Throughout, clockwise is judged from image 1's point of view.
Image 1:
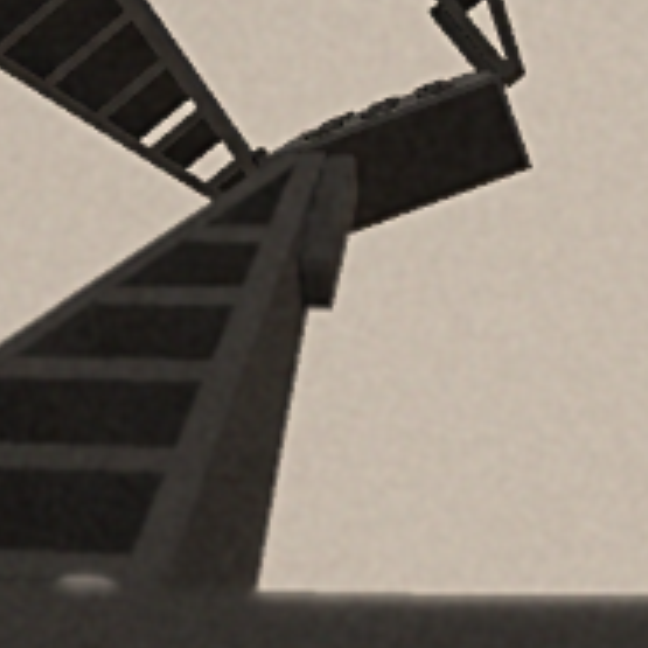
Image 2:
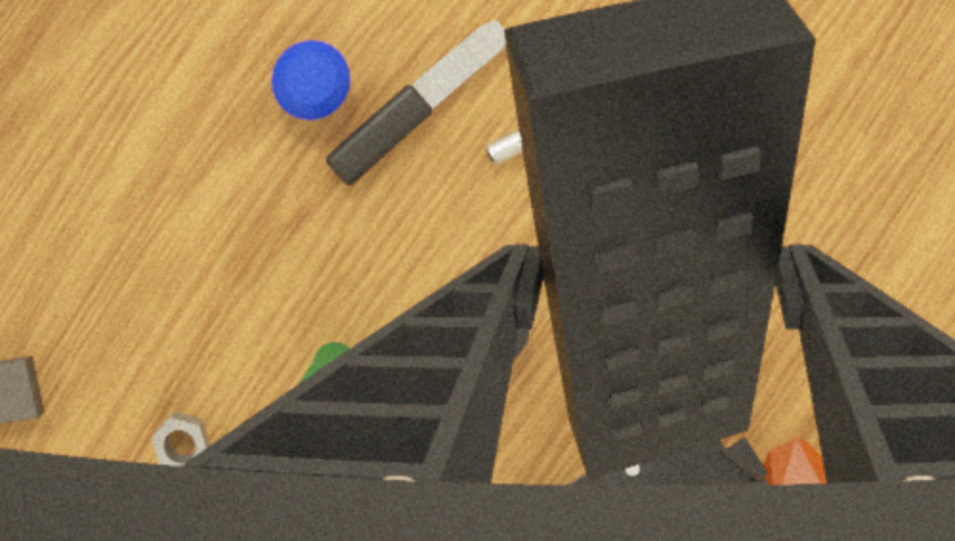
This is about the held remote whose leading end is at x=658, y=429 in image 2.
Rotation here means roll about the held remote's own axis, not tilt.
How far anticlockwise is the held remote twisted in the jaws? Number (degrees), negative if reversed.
-19
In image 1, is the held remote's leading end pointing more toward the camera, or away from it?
Toward
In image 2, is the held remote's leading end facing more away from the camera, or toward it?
Away
